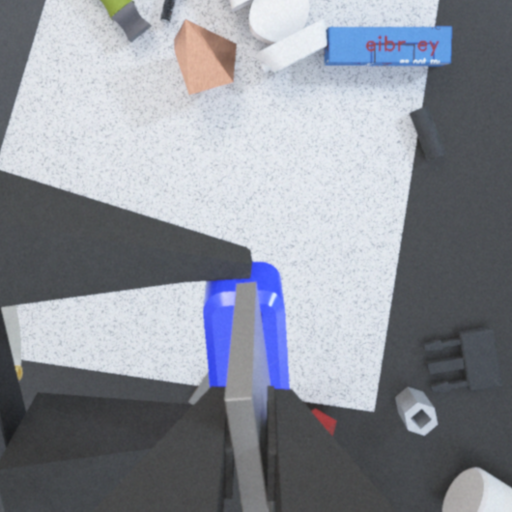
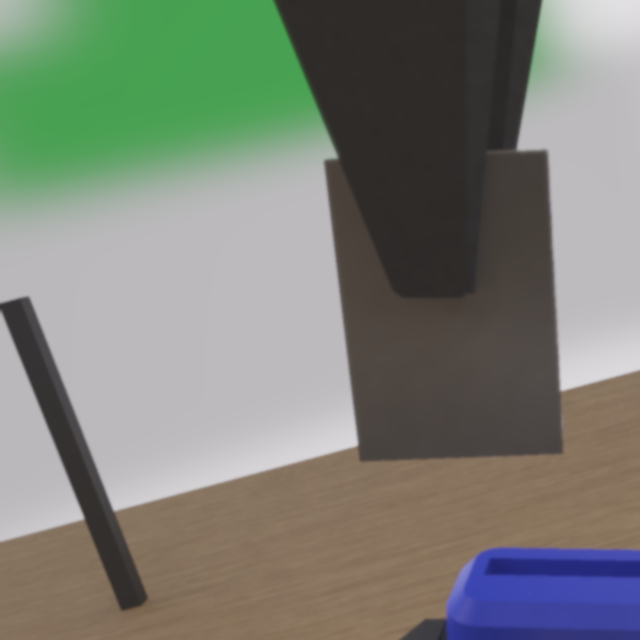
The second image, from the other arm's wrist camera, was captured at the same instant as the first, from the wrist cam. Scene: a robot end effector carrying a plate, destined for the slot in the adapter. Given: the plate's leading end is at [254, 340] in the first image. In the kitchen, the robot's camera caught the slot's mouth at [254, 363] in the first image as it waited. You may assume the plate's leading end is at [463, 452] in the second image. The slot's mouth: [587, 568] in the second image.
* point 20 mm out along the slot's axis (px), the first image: [257, 414]
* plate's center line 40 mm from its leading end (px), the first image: [249, 466]
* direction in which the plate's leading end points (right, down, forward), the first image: [0.08, -0.28, 0.96]
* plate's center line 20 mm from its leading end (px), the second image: [451, 316]
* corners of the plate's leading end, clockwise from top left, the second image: [367, 450], [564, 442], [563, 454], [359, 462]
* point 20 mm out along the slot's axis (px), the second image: [585, 437]
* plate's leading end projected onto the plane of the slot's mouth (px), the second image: [468, 563]
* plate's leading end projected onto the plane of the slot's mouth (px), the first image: [252, 301]
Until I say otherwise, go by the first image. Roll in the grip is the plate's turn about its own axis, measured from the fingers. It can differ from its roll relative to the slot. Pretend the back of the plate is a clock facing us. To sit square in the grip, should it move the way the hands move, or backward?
It should move the way the hands move, 8°.
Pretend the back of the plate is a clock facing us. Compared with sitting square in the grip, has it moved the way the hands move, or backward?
It has moved backward, 8°.
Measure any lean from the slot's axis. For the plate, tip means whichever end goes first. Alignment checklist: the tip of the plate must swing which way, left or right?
left
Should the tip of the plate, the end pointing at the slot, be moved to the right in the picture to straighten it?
No
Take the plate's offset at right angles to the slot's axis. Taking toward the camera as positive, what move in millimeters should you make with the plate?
-17.6 mm
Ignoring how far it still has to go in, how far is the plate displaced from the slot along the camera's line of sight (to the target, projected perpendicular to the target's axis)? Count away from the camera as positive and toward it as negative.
-17.6 mm
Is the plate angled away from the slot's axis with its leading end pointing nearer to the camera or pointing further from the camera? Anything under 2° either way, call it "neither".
neither
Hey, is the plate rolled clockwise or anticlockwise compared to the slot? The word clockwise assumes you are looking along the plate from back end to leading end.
anticlockwise
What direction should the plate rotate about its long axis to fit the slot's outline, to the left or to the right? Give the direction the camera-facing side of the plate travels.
right
